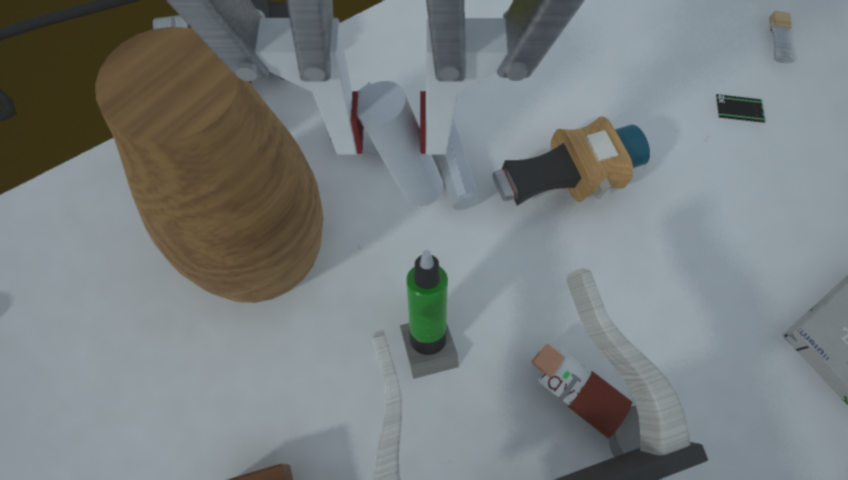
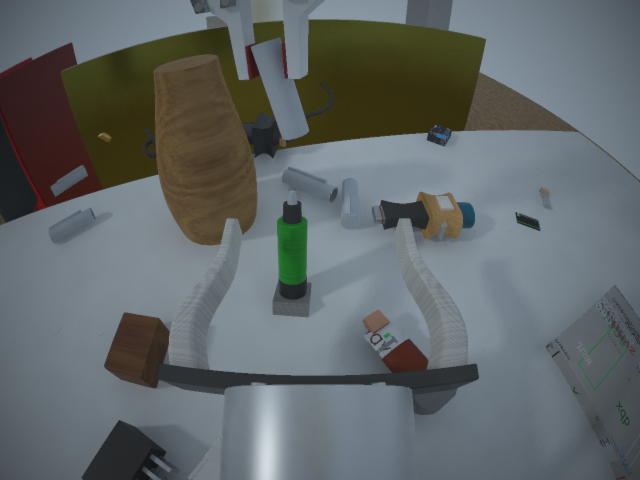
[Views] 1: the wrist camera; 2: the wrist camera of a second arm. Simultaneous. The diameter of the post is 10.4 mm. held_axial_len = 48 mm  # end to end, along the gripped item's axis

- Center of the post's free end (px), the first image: [426, 253]
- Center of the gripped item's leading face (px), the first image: [423, 188]
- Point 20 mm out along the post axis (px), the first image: [426, 217]
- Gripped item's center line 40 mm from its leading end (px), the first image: [389, 120]
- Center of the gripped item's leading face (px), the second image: [295, 134]
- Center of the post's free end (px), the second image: [292, 191]
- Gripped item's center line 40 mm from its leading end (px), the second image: [270, 58]
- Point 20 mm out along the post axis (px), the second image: [292, 152]
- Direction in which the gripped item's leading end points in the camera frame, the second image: [0.26, 0.76, 0.60]
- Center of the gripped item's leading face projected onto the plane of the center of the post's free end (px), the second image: [295, 188]
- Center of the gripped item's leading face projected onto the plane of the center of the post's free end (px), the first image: [424, 241]
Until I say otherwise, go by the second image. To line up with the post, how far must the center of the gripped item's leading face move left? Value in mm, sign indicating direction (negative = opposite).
1.4
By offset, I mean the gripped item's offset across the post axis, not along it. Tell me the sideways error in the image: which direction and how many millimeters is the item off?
Right, 1.4 mm
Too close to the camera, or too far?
Too far.
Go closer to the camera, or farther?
Closer.
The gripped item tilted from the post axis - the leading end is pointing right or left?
Right
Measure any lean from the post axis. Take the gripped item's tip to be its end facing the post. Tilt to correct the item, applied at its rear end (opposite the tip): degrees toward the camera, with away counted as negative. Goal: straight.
-10°
